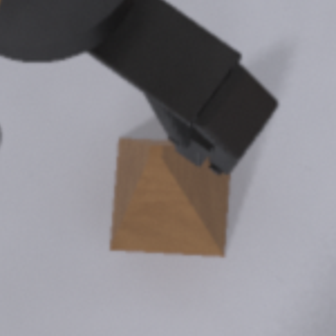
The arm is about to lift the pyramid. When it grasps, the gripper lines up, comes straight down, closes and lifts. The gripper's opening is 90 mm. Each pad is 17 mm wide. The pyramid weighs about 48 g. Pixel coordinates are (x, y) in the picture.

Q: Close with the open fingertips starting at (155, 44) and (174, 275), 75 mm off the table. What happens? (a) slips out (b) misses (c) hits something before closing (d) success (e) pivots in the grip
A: d
